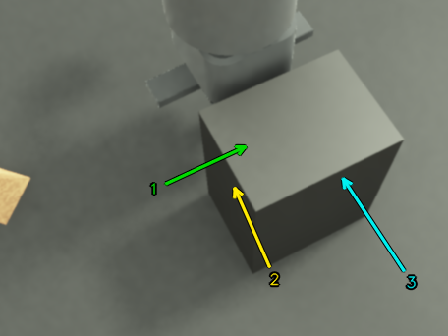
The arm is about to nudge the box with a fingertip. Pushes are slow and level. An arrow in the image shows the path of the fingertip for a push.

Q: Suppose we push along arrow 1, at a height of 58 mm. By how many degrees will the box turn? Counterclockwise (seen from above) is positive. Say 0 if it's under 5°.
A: -16
